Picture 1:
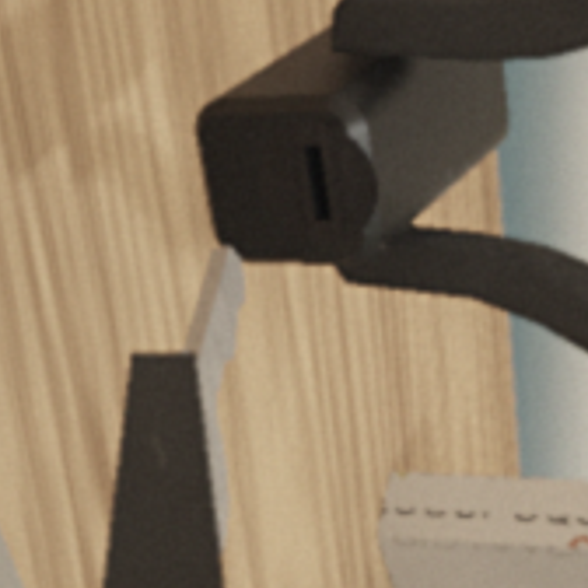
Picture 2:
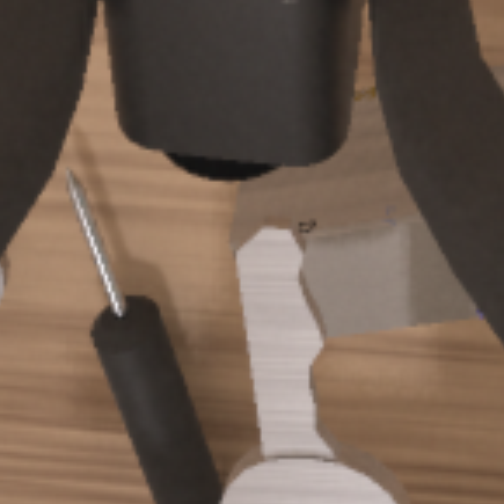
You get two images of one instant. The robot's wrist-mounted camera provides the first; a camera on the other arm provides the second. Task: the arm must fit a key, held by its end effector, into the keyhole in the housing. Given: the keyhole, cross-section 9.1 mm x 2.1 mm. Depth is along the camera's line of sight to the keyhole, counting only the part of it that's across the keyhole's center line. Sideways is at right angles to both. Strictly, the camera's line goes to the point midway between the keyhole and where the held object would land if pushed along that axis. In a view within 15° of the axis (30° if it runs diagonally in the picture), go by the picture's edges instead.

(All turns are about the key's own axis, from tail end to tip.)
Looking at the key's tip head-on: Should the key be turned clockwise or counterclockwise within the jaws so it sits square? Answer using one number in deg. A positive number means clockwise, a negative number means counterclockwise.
-14
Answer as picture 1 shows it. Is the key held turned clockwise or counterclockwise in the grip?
counterclockwise
